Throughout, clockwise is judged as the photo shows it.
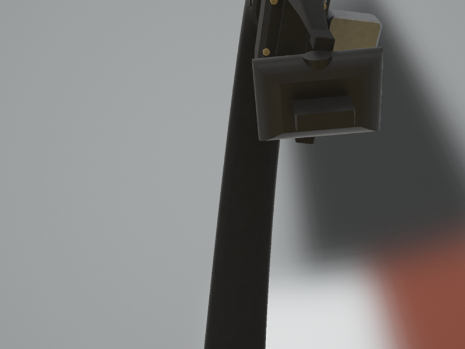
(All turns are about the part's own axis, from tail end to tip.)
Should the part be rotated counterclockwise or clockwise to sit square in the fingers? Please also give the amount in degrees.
Clockwise, 13 degrees
